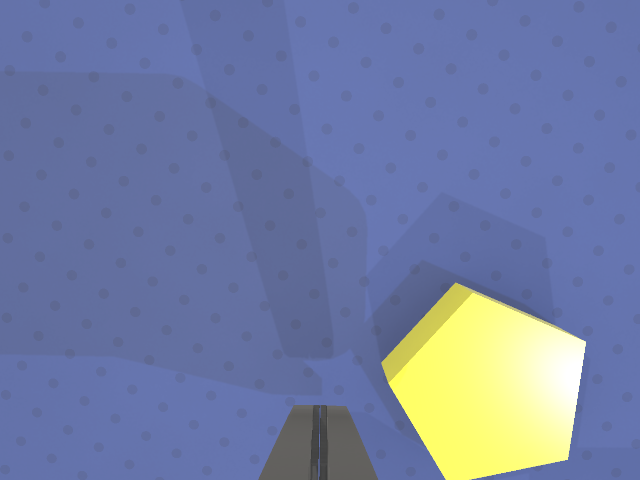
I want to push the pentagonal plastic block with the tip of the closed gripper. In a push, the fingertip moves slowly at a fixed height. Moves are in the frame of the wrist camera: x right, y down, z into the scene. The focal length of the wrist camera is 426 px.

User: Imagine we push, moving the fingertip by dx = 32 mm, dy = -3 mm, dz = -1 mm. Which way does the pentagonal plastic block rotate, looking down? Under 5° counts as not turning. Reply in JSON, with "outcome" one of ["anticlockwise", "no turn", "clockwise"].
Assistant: {"outcome": "no turn"}
